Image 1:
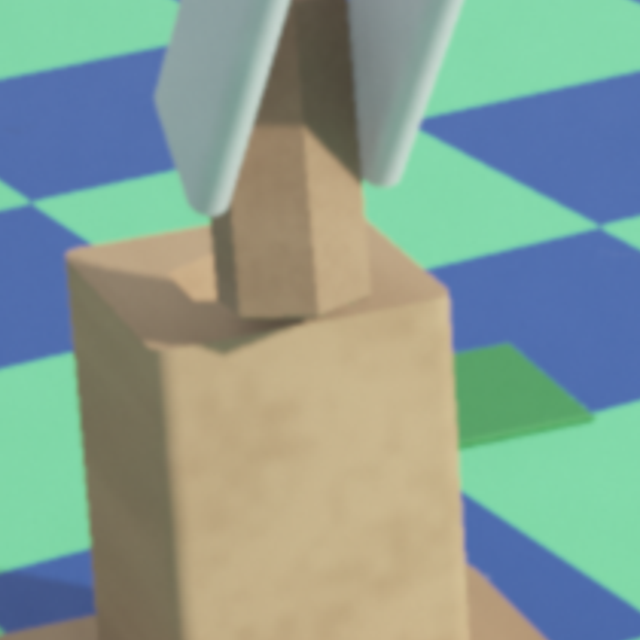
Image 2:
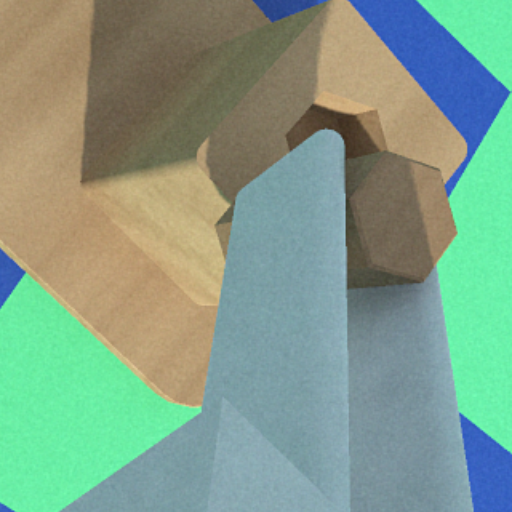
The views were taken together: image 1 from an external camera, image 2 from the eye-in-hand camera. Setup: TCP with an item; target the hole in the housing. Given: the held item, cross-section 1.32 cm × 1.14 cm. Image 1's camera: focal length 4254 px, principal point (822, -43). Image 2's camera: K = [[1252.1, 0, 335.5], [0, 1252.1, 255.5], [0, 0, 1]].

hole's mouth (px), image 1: (253, 273)
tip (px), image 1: (293, 300)
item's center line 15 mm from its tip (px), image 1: (279, 127)
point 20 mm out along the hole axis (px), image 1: (237, 54)
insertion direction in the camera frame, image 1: [0.03, 0.96, 0.27]
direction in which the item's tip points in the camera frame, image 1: [0.06, 0.98, 0.20]
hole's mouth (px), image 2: (340, 152)
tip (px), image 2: (263, 239)
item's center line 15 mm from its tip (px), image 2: (337, 227)
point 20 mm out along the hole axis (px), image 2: (435, 135)
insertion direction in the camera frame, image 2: [-0.50, 0.02, 0.87]
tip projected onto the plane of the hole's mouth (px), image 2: (252, 240)
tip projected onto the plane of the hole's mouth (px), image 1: (296, 332)
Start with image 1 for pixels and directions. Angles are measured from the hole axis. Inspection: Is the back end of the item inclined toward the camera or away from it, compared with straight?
The back end is inclined 5° away from the camera.
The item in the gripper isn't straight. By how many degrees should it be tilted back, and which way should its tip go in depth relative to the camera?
5°, tip away from the camera
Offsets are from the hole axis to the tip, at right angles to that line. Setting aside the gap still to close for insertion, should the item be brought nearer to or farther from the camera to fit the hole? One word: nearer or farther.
farther
